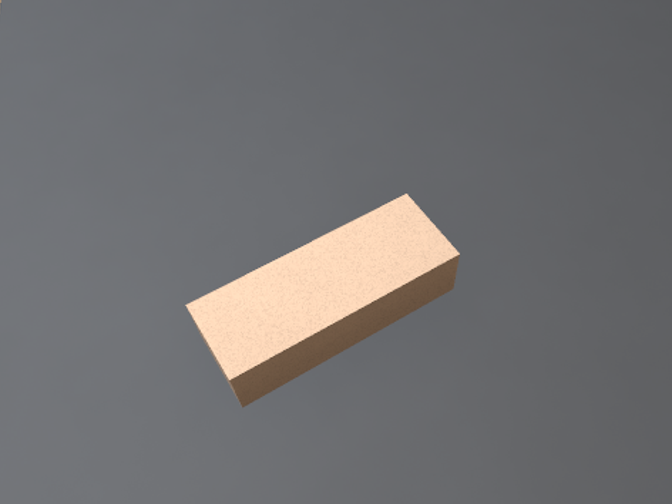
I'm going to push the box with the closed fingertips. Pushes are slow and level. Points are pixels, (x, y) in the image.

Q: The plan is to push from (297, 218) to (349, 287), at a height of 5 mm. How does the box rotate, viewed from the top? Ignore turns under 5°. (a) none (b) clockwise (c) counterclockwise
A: b
